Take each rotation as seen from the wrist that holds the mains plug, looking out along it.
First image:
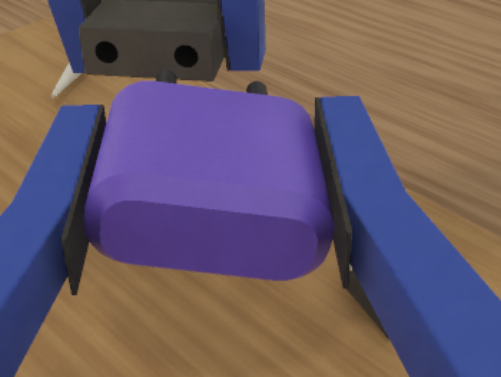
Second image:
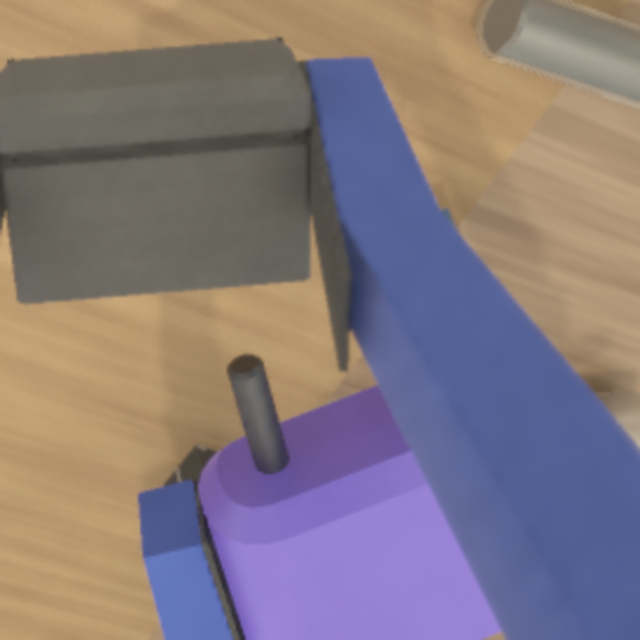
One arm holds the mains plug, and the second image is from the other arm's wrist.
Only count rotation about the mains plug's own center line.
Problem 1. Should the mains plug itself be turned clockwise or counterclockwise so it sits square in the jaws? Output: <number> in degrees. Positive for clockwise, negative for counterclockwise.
-10
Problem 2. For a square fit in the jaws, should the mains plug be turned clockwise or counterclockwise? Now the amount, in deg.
10° counterclockwise
